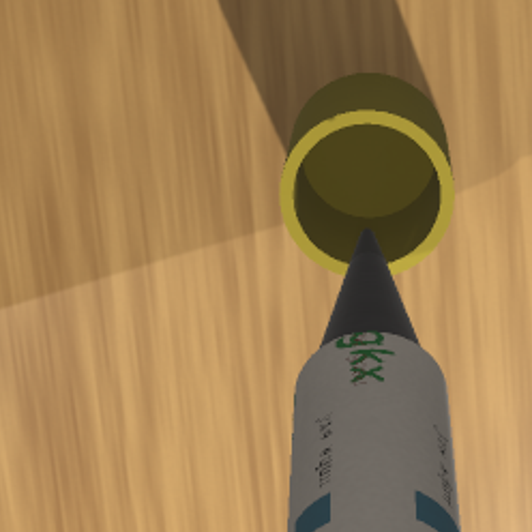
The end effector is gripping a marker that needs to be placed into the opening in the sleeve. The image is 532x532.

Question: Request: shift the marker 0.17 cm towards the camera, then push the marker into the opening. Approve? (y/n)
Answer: No. Swing the marker's tail end 11° towards the camera, pivoting on its leading end. Then make that move, and slide it straight in.
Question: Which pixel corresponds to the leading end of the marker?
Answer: [367, 234]
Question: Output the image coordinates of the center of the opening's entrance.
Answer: [366, 195]
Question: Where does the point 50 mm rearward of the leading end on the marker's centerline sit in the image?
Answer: [372, 445]
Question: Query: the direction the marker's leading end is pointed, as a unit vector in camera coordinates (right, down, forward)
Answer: [-0.01, -0.45, 0.89]
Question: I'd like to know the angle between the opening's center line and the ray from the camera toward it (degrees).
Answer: 16°
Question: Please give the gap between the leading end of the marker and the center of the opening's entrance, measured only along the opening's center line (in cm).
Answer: 1.40 cm
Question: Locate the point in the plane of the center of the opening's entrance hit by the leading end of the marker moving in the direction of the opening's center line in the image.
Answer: [368, 206]
